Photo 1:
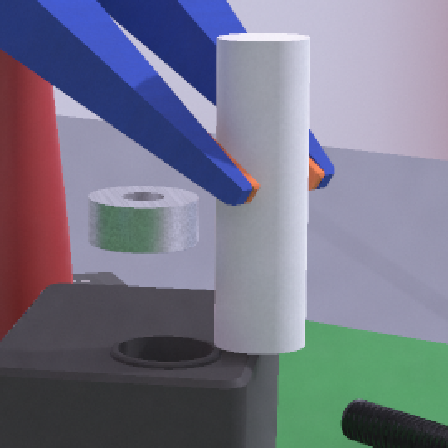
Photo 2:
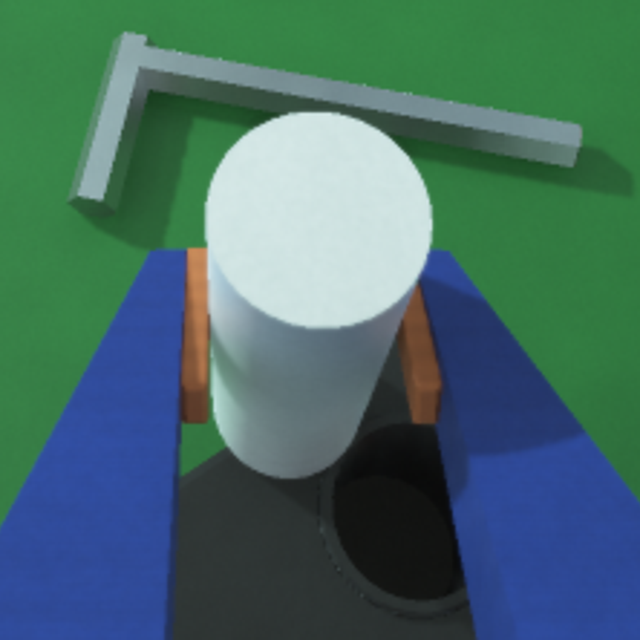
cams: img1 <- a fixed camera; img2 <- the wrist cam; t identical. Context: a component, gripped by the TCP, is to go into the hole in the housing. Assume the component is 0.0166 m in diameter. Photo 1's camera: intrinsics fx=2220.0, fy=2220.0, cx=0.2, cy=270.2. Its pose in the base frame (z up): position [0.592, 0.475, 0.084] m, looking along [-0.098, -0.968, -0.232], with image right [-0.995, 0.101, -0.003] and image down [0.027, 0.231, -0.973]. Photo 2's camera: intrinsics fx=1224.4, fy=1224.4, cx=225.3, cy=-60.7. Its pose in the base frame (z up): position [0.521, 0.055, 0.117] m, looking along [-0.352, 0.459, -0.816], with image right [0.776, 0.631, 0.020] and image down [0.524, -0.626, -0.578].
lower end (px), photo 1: [259, 343]
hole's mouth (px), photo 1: [165, 348]
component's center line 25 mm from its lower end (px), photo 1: [261, 209]
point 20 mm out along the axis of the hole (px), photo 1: [167, 241]
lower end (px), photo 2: [287, 398]
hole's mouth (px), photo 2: [414, 508]
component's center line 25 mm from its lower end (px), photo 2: [298, 334]
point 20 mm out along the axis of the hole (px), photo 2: [445, 465]
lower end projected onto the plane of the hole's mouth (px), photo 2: [286, 399]
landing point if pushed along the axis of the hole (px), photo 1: [259, 346]
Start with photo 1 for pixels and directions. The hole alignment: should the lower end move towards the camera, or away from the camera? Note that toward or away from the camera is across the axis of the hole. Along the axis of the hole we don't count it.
towards
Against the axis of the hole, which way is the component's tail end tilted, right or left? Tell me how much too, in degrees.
left, 1°
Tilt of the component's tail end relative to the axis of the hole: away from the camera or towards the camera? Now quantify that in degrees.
away, 2°
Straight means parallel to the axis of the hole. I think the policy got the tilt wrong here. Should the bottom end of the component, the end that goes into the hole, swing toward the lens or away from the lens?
away
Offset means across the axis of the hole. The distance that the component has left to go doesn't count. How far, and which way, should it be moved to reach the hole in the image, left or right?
17.0 mm left
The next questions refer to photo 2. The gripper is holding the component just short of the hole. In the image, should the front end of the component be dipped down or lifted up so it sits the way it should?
down
